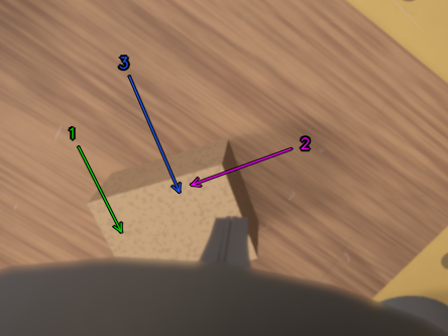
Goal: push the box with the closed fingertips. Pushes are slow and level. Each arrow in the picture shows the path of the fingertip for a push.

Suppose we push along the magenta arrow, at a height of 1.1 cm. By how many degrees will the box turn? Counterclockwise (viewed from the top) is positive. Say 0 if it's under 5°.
14
